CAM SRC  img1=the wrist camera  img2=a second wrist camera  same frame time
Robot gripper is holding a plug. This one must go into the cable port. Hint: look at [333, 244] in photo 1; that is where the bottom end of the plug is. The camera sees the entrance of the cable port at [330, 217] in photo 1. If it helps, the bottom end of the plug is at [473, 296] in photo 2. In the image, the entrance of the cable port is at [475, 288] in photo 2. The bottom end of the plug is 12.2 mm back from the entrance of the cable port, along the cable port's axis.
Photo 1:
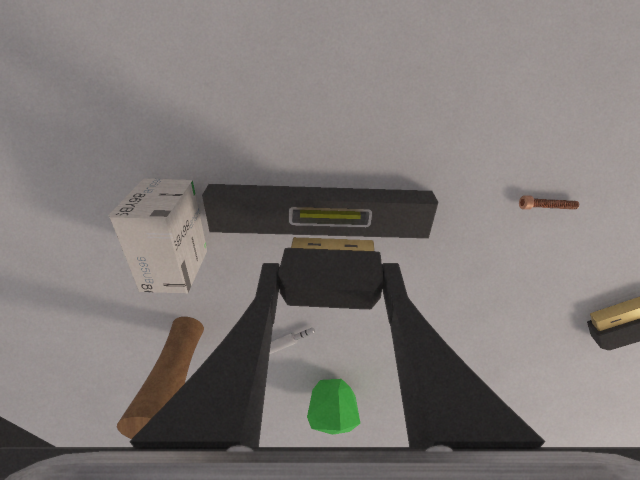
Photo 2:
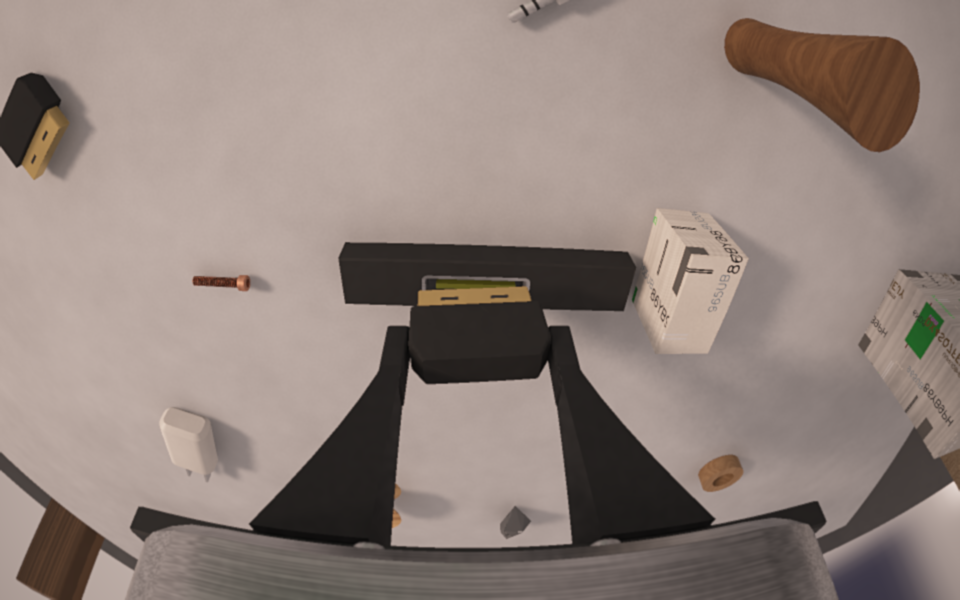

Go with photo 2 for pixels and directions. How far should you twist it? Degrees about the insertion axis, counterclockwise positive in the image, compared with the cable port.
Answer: -2.0
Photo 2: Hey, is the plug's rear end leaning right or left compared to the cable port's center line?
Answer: right
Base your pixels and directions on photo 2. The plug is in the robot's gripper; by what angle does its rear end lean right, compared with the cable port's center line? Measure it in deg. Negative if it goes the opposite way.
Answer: 3.8
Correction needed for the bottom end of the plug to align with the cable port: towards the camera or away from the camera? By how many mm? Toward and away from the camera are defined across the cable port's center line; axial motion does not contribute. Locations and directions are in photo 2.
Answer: away, 6 mm
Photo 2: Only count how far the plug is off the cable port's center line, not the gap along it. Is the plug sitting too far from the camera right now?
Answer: No
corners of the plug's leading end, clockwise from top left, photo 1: [292, 236], [373, 239], [372, 252], [293, 249]
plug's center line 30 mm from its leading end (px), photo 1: [329, 297]
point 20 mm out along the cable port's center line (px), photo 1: [331, 245]
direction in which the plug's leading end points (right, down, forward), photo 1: [0.07, -0.59, 0.81]
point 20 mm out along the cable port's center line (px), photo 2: [476, 327]
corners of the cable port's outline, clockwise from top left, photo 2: [425, 278], [527, 281], [524, 298], [425, 295]
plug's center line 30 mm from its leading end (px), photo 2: [482, 368]
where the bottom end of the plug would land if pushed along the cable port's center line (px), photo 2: [472, 274]
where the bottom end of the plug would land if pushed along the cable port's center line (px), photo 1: [332, 228]
